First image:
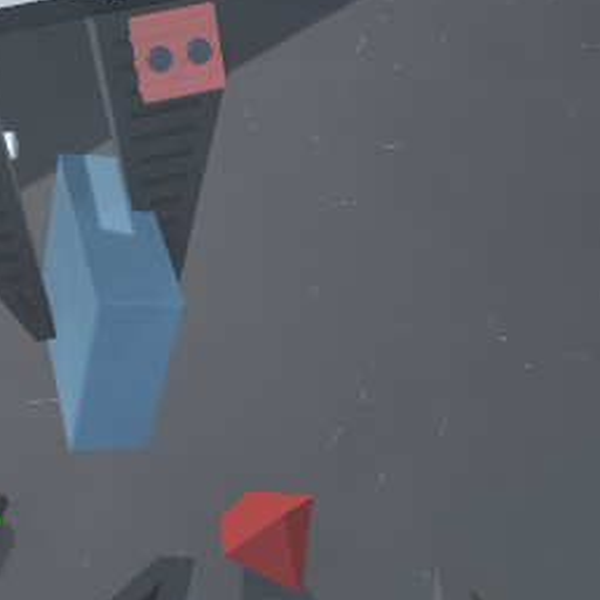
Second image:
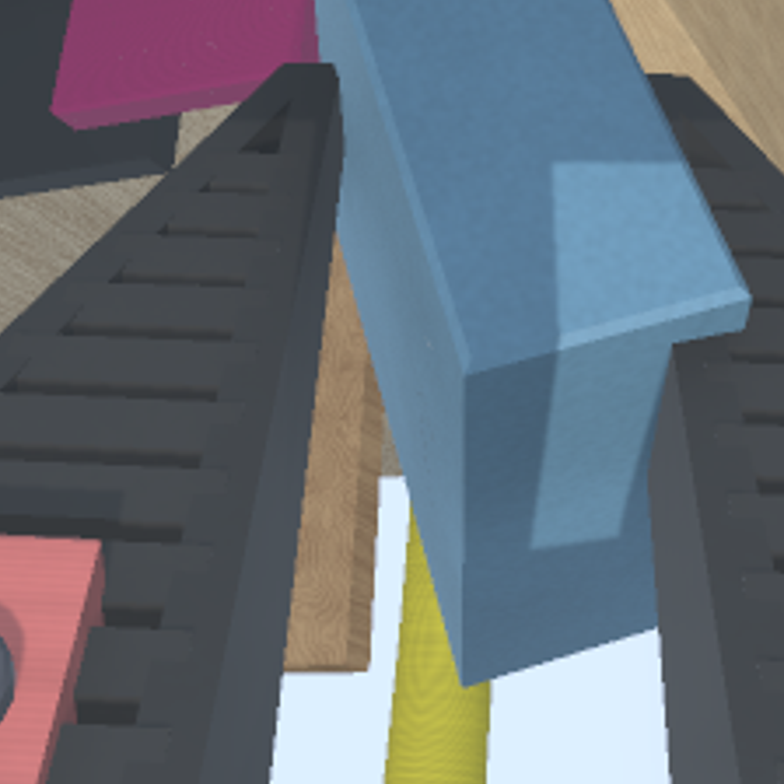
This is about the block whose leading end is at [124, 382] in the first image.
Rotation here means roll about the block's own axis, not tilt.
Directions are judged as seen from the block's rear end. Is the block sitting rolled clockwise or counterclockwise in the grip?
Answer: counterclockwise
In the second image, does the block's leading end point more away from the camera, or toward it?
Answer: away
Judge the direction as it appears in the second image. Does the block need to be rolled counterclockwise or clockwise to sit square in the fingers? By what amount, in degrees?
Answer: 18 degrees clockwise
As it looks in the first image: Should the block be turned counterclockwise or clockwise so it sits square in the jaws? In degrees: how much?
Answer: 18 degrees counterclockwise
